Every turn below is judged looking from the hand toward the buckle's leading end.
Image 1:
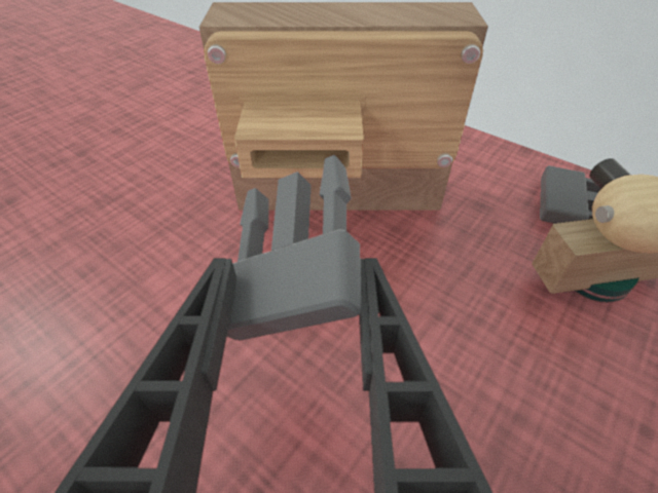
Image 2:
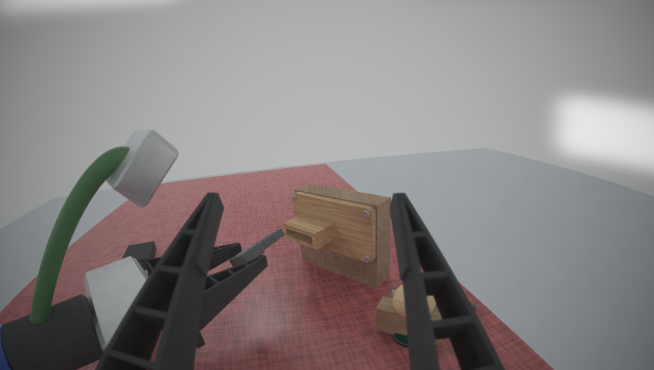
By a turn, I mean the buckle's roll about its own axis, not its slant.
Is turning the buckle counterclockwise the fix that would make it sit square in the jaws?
No
